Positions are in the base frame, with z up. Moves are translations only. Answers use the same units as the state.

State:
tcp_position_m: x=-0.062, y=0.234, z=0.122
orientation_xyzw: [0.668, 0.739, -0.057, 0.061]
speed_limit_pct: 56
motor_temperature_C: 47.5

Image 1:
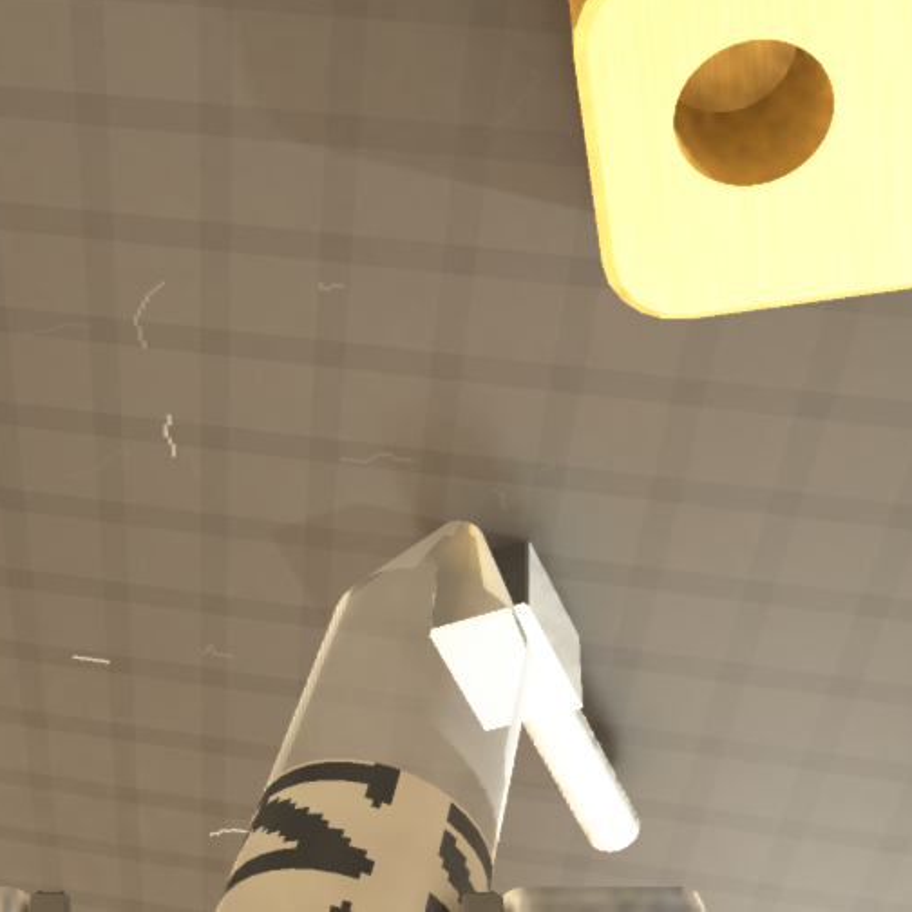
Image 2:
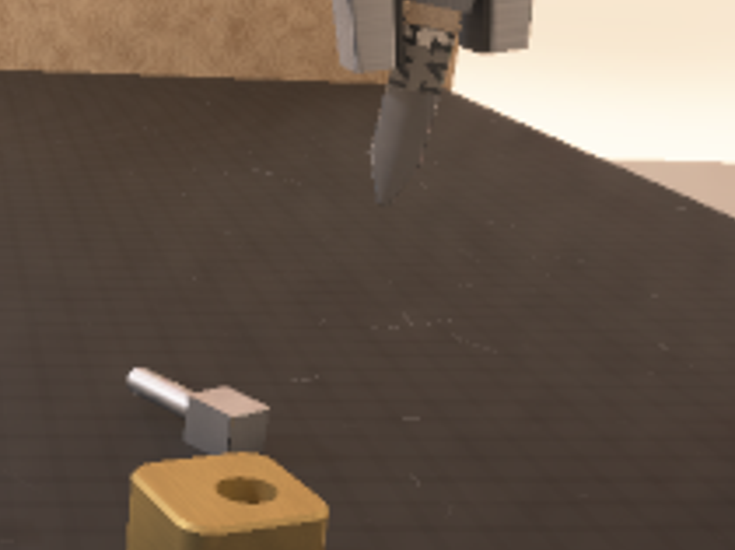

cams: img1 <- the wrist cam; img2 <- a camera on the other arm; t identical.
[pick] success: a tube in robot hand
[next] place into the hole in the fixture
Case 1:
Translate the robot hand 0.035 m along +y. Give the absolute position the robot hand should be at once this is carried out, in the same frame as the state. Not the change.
x=-0.062, y=0.269, z=0.122
